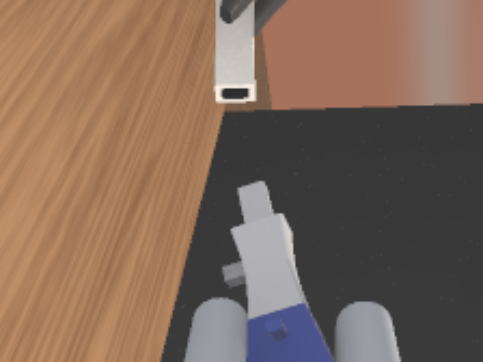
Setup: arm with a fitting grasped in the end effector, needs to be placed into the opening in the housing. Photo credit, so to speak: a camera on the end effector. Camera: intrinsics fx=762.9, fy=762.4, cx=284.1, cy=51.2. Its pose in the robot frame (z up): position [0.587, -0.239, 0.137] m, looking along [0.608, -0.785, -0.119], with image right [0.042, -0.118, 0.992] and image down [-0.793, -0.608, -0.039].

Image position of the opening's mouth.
(235, 93)

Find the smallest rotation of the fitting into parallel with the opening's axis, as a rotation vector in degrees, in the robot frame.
[0, -10, -1]

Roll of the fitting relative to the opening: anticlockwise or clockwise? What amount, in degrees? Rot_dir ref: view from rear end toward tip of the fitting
Unclear from this view: somewhere between 5° clockwise and 32° anticlockwise. A closer look or another angle would help.

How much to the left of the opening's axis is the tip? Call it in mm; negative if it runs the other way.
-3.0

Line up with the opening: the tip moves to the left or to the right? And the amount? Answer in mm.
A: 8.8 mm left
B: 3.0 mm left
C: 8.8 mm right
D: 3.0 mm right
B

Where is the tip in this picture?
(252, 187)

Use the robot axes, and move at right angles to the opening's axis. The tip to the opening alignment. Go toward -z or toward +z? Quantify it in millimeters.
4.1 mm -z

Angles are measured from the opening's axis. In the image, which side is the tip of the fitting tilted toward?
Left

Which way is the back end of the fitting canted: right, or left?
It's canted right.

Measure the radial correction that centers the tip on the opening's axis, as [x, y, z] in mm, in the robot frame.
[-0.4, -7.2, -4.1]

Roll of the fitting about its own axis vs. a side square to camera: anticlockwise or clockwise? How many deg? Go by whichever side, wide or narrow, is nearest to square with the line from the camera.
Hard to tell from this view: probably between 5° clockwise and 32° anticlockwise. I'd look again from closer, or from another side.

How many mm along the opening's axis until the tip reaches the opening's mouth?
25.8 mm

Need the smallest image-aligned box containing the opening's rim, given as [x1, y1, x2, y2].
[221, 88, 249, 98]

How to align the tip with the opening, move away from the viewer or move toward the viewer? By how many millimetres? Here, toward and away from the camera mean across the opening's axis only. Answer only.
7.7 mm away

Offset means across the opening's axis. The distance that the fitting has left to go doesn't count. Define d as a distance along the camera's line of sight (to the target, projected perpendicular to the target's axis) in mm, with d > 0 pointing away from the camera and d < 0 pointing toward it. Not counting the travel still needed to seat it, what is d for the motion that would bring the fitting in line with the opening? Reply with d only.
7.7

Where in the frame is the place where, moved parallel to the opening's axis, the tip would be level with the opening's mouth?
(249, 71)

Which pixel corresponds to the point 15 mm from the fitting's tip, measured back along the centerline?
(269, 266)
